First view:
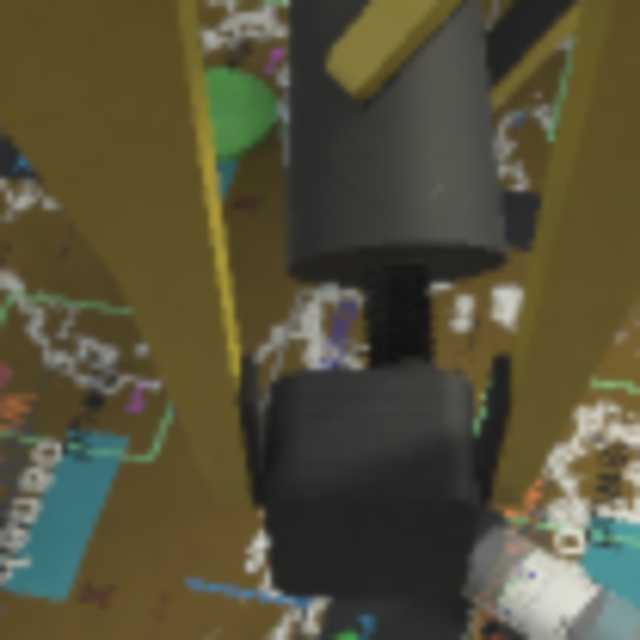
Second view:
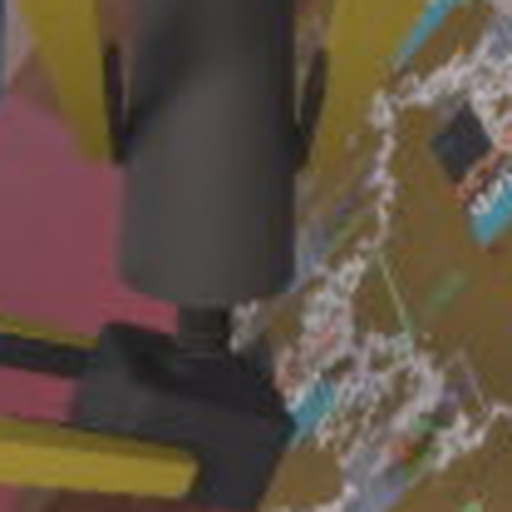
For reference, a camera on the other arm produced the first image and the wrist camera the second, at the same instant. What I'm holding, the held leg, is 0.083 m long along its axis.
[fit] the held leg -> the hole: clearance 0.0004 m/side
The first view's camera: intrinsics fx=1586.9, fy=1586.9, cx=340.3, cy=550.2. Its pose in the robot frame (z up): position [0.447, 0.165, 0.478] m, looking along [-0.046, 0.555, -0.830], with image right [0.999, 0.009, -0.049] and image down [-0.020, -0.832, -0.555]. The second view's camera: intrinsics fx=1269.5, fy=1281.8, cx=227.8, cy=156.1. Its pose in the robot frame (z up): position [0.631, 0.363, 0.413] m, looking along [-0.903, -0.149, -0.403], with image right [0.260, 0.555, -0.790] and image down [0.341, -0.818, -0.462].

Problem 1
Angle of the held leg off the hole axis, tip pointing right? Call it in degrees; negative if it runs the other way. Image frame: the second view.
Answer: 21
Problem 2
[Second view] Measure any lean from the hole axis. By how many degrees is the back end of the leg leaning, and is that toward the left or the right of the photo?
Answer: 21°, toward the left.
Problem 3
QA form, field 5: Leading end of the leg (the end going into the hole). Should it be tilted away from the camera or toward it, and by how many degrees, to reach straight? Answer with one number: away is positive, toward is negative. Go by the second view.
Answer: -8°
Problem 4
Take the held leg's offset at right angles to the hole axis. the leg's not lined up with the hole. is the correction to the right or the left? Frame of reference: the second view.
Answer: to the left
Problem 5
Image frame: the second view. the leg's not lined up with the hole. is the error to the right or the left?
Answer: to the right
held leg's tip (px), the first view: [401, 372]
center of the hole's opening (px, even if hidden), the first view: [388, 402]
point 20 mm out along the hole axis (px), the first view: [387, 272]
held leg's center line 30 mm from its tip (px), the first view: [391, 149]
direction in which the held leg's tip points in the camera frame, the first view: [0.05, 1.00, -0.02]
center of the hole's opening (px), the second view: [169, 368]
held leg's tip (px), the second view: [203, 346]
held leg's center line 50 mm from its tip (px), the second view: [212, 57]
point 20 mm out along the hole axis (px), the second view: [216, 266]
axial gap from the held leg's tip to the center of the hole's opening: 6 mm
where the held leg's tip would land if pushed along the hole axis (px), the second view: [188, 378]
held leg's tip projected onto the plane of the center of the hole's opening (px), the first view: [402, 414]
